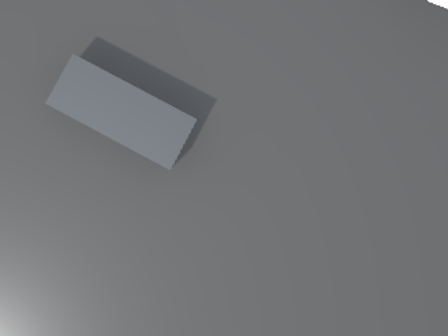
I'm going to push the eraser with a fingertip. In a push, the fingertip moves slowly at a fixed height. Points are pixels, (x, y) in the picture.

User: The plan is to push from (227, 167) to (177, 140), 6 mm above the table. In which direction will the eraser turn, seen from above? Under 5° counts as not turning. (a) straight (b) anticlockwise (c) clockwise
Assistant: a

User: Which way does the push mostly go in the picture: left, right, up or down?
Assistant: left
